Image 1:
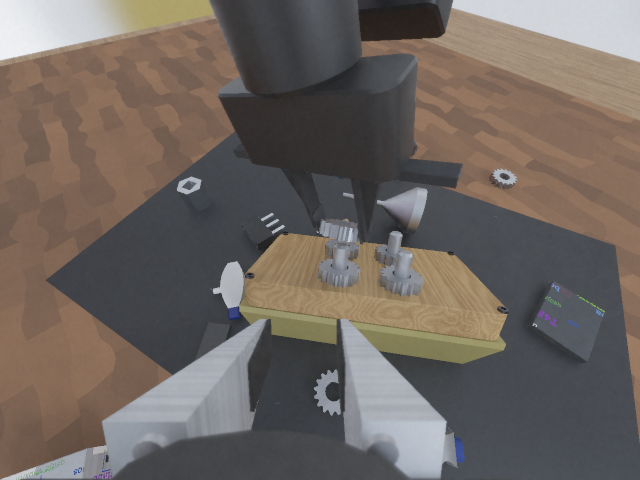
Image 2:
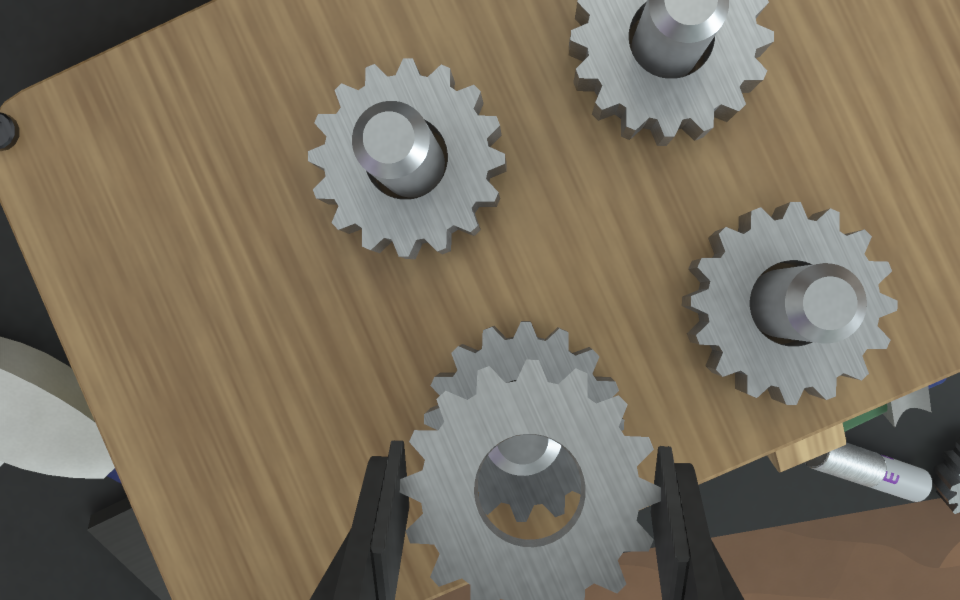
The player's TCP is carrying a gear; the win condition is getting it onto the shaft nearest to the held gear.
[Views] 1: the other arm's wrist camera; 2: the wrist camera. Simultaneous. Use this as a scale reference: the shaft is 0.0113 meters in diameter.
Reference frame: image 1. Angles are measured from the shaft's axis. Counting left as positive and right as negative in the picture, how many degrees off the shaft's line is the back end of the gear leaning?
-4°
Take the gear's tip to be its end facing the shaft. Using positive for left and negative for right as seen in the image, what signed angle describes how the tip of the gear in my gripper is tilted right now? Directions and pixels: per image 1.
4°
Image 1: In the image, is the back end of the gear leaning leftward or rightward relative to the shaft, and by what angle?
Rightward, 4°
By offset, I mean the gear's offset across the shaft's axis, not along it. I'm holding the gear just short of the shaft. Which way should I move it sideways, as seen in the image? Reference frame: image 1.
Right.
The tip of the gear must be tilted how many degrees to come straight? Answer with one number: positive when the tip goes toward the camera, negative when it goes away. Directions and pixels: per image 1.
-7°
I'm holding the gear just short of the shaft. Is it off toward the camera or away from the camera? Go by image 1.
It's off toward the camera.
